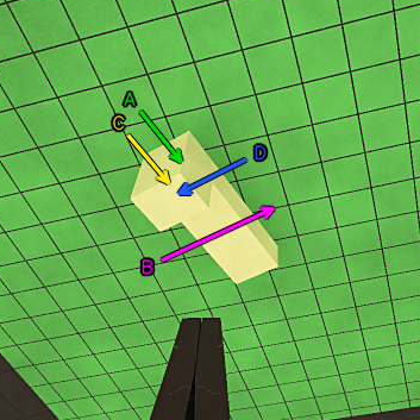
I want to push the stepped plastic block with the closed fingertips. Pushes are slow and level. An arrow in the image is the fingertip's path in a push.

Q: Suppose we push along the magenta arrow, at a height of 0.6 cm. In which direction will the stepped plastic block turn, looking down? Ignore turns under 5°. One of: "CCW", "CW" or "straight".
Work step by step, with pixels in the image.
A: The push goes from (162, 260) to (272, 208).
In the image, it goes mostly right.
The center of mass is at (205, 207). Projected to the push's height, it's at (206, 200).
The push's line passes below the center of mass.
Pushing right, below the center of mass, turns it counterclockwise.
Answer: CCW
